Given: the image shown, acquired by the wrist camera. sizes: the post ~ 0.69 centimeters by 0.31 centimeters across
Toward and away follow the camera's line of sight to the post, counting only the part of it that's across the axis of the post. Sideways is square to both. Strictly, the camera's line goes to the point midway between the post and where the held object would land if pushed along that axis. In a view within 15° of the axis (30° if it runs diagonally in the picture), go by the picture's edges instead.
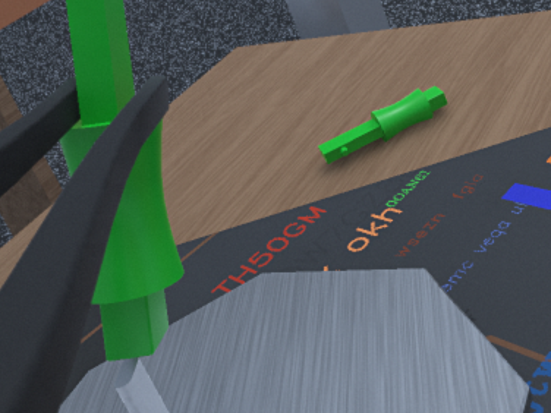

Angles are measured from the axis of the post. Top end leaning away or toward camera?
away
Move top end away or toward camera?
toward
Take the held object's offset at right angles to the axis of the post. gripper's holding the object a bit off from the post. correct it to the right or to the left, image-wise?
to the left
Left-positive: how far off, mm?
-3.5 mm
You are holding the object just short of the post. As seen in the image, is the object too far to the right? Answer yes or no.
Yes
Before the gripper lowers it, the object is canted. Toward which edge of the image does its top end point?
Right
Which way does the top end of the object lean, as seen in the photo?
Right
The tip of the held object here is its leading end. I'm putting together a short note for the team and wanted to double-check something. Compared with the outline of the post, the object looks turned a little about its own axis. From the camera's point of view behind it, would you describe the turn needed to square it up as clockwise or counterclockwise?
Clockwise
